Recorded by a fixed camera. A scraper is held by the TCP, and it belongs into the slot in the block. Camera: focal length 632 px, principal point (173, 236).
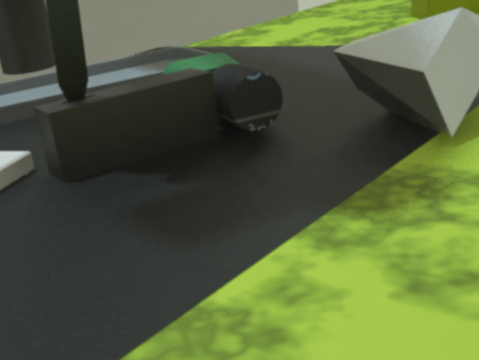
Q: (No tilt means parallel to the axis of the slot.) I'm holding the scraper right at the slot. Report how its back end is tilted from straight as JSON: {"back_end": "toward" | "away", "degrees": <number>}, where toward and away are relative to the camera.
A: {"back_end": "toward", "degrees": 5}
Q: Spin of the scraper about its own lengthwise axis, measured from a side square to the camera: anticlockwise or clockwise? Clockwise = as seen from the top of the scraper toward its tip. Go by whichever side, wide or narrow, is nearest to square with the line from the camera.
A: anticlockwise
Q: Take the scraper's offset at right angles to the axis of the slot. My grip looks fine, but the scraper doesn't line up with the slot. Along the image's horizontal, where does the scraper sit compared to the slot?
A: To the left of it.
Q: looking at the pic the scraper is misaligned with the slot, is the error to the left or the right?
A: to the left
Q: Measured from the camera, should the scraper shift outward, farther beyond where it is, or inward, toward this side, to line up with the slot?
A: Outward
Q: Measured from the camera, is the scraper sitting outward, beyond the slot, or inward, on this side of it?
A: Inward
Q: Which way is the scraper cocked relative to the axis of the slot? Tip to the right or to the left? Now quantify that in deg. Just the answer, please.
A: left, 4°
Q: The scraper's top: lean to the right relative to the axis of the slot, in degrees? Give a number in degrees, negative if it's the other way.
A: 4
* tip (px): (76, 101)
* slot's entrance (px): (78, 99)
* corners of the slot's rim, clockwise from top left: (60, 102), (92, 94), (95, 95), (63, 103)
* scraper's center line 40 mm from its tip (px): (62, 2)
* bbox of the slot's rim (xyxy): [60, 94, 95, 103]
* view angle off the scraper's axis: 74°
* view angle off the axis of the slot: 79°
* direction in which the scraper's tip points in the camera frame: [0.07, 0.88, 0.48]
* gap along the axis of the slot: 0 mm
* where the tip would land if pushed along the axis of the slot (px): (76, 101)
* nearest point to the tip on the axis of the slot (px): (78, 98)
